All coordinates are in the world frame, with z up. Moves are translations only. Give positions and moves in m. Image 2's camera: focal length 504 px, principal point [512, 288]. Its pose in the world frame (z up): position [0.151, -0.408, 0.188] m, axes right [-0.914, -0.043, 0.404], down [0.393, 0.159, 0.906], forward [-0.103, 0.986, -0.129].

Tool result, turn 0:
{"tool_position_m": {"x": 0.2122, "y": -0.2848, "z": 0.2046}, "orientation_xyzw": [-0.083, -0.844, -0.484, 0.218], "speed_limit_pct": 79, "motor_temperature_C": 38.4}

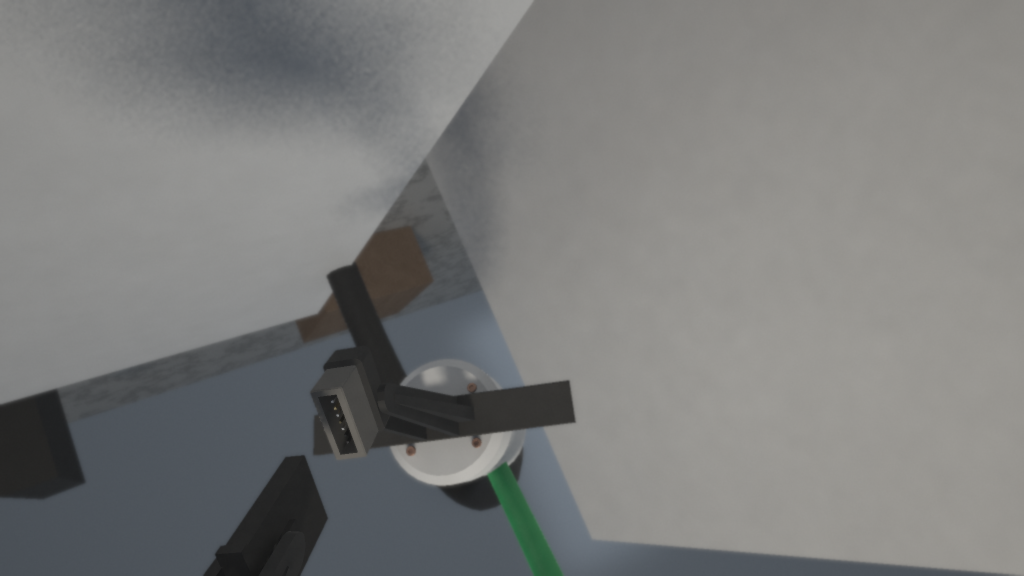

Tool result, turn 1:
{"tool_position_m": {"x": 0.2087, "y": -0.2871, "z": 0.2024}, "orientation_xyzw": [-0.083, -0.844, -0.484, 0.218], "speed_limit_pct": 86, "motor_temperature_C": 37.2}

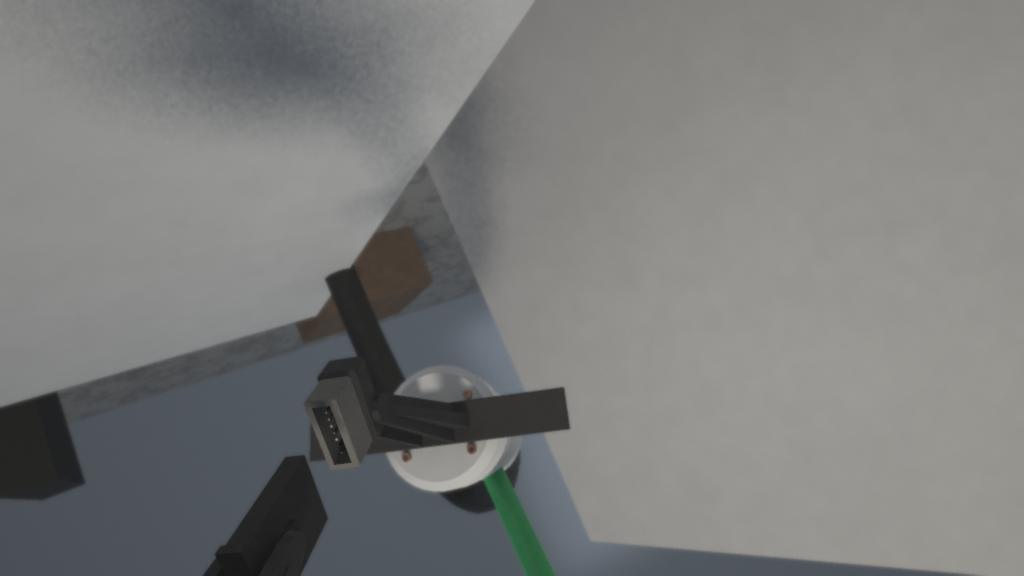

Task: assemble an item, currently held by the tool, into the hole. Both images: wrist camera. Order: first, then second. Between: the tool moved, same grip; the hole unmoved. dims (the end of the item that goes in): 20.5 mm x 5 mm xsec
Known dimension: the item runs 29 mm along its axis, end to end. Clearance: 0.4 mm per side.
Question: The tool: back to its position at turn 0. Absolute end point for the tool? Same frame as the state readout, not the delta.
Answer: {"x": 0.2122, "y": -0.2848, "z": 0.2046}
